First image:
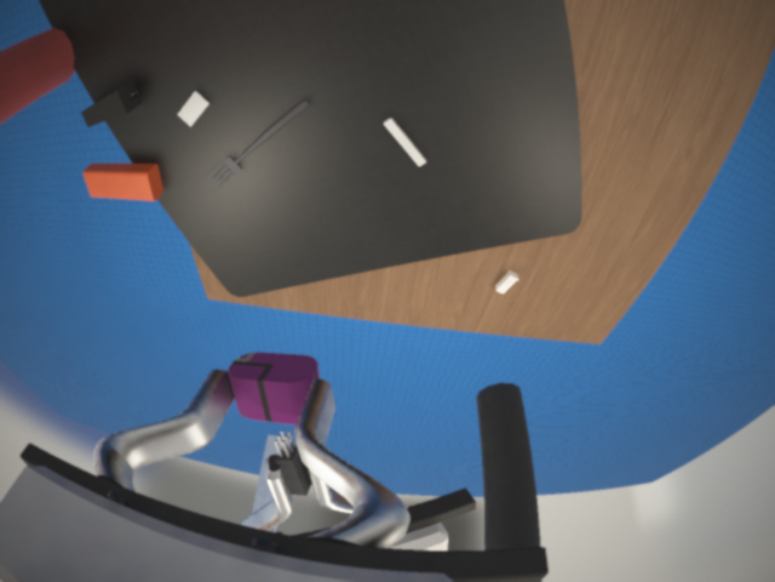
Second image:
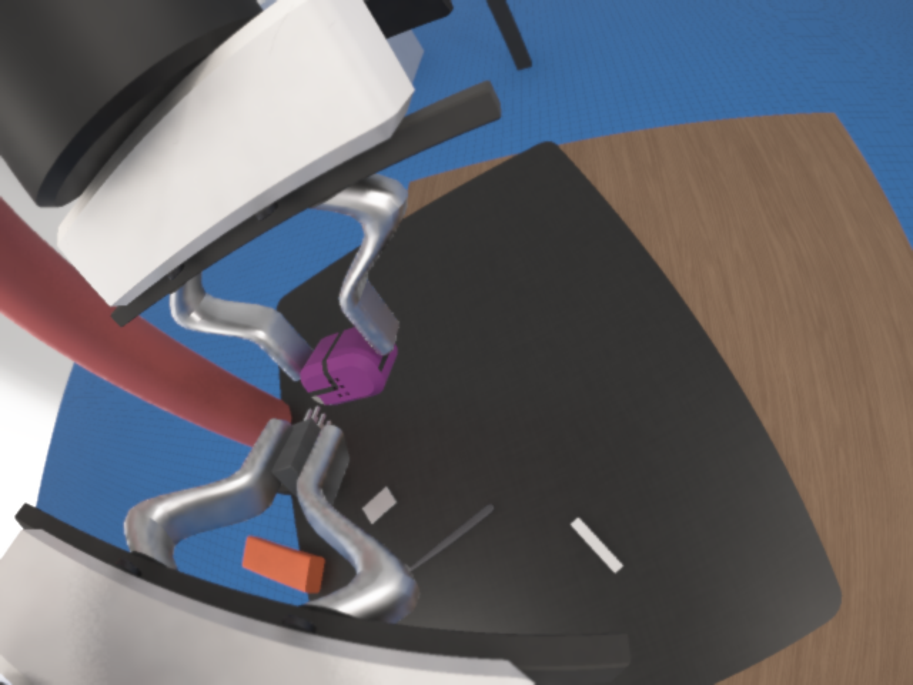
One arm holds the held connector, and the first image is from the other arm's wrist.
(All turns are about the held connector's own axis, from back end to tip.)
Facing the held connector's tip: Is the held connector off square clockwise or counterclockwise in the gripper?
Clockwise
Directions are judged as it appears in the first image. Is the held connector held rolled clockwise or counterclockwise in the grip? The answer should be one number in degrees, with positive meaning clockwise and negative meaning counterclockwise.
26
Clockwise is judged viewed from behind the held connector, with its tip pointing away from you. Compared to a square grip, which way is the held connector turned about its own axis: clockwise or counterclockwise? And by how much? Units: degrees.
26 degrees counterclockwise
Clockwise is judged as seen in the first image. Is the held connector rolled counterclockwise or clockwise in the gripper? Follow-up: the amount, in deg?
26 degrees clockwise
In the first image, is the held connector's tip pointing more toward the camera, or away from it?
Toward
